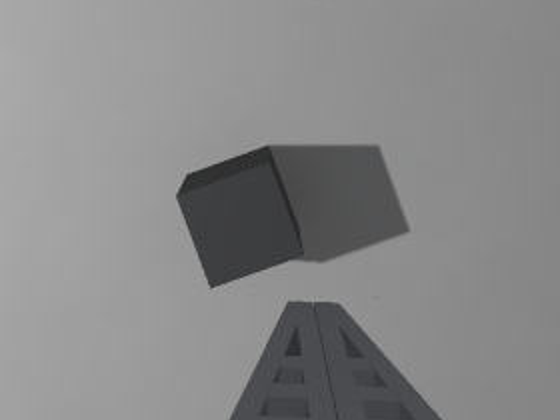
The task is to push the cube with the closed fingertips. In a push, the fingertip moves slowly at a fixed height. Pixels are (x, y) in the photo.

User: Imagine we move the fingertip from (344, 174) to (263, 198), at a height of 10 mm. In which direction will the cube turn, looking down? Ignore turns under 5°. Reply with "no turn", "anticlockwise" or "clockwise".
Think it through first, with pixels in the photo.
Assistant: In the photo, it goes mostly left.
The center of mass is at (241, 212). Projected to the push's height, it's at (242, 205).
The push's line passes through the center of mass.
Pushing left, through the center of mass, slides it with almost no turn.
Answer: no turn
